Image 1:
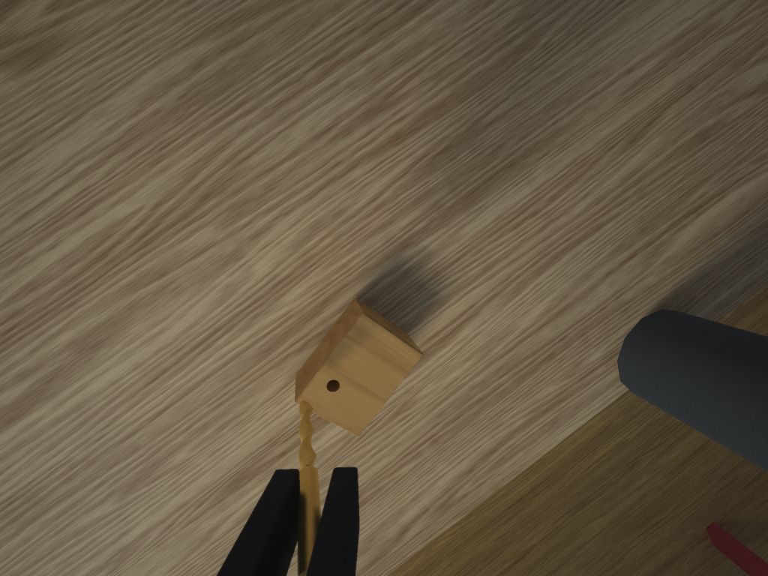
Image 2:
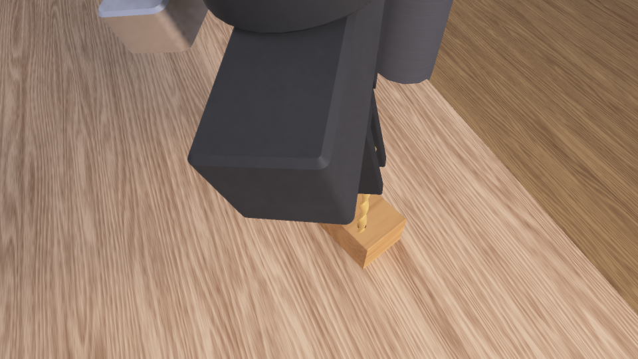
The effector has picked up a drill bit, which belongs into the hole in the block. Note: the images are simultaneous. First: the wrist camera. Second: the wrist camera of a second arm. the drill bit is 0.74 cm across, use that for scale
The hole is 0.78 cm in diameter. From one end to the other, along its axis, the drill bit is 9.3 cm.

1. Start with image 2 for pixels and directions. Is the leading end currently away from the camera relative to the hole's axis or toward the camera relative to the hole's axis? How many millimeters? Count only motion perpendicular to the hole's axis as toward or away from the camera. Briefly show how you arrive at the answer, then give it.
Image 2: leading end at [360, 230], hole at [361, 225]
Image 1: leading end at [306, 404], hole at [333, 385]
Let g be the gap along the axis, d the offset away from image 2's camera, and s the offset to the right in image 2
s ≈ 0.4 mm
In image 2 it looks -4.0 mm out along the axis: 0.54 g + 0.84 d = -4.0
In image 1 it looks -15.3 mm across the axis (right is positive): 0.99 d - 0.15 s = -15.3
Solving: g = 16.5 mm, d = -15.4 mm
So: 15.4 mm toward
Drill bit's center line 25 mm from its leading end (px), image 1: [307, 432]
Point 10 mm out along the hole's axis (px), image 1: [334, 394]
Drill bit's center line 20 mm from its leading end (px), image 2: [362, 216]
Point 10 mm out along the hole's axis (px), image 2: [362, 218]
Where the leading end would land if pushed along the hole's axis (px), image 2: [358, 241]
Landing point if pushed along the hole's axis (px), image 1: [306, 388]
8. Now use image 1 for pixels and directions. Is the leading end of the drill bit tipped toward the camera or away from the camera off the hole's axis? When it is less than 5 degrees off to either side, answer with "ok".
ok
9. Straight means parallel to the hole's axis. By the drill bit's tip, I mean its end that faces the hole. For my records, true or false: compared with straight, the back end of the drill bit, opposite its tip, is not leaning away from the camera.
True
